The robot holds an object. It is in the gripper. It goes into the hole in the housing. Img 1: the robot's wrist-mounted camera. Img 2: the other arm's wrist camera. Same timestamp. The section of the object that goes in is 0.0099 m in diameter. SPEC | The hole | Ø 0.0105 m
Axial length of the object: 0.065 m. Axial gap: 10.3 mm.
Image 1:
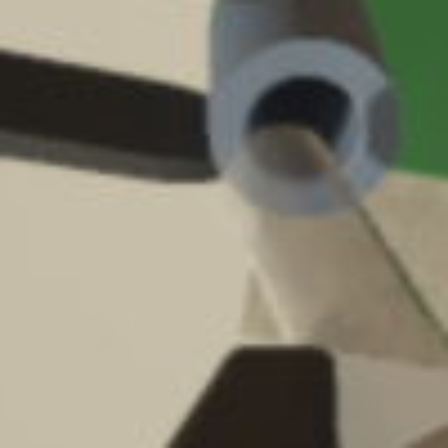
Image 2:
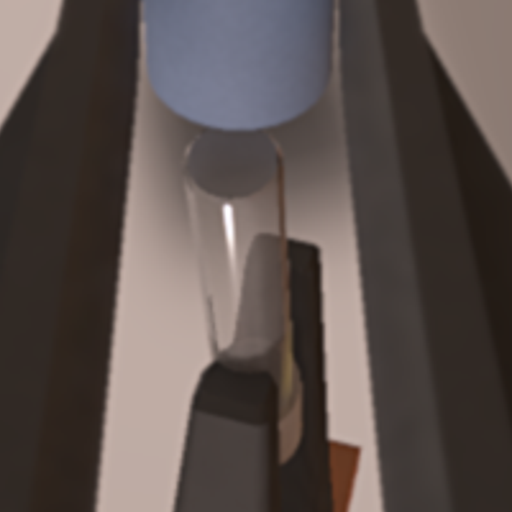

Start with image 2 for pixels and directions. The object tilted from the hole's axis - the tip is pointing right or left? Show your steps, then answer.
Tip at (232, 159)
30 mm back along its center line: (246, 303)
If it were straight, that would be at (233, 340)
The difference has a component of 12.8 px right
At about 8.75 px/mm, that's 12.8 / 8.75 = 1.5 mm
Its rear end leans asin(1.5 / 30) = 3° that way, so its tip points left
Answer: left
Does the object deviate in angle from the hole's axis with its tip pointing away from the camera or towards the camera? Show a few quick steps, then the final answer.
Tip at (232, 159)
30 mm back along its center line: (246, 303)
If it were straight, that would be at (233, 340)
The difference has a component of 35.1 px away from the camera
At about 7.68 px/mm, that's 35.1 / 7.68 = 4.6 mm
Its rear end leans asin(4.6 / 30) = 9° that way, so its tip points towards the camera
Answer: towards
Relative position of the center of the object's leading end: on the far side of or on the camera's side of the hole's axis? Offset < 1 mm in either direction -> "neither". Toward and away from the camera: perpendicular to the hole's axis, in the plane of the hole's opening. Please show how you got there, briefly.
Image 2: tip at (232, 159), hole at (239, 60)
Image 1: tip at (276, 175), hole at (306, 130)
Let g be the gap along the axis, d the offset away from image 2's camera, and s the offset to the right in image 2
s ≈ -0.7 mm
In image 2 it looks 9.6 mm out along the axis: 0.72 g - 0.69 d = 9.6
In image 1 it looks -3.2 mm across the axis (right is positive): 0.93 d + 0.37 s = -3.2
Solving: g = 10.3 mm, d = -3.2 mm
Answer: camera's side
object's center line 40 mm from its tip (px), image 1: (405, 412)
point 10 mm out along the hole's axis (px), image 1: (313, 172)
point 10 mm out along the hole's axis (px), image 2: (239, 132)
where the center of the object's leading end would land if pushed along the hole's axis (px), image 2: (232, 83)
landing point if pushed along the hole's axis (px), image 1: (271, 131)
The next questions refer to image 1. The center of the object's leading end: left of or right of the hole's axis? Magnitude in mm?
left, 3.2 mm
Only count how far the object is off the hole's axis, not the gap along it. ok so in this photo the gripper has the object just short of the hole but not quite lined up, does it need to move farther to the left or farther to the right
farther to the right
